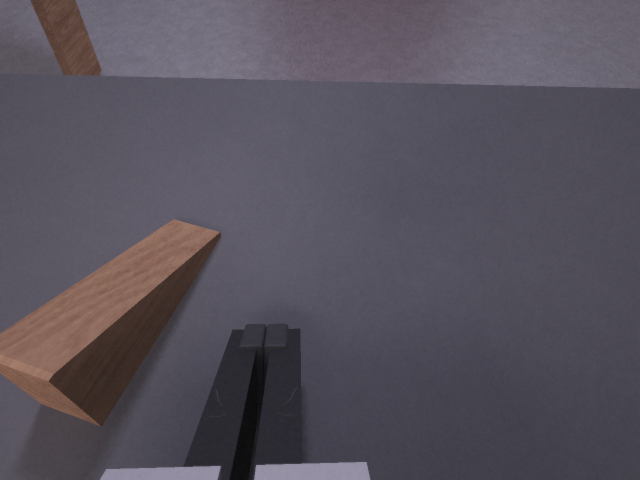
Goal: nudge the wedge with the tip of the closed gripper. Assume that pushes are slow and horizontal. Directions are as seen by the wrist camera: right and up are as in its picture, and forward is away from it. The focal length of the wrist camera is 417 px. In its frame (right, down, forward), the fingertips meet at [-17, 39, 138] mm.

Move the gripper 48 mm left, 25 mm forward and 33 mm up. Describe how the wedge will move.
It slides, and turns counterclockwise by about 20° (seen from above).
